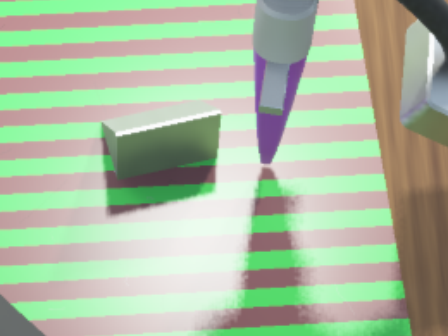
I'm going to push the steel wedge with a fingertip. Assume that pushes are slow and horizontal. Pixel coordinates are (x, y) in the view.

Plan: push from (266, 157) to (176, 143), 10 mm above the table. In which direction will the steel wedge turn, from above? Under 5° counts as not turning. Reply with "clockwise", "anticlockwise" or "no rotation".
no rotation
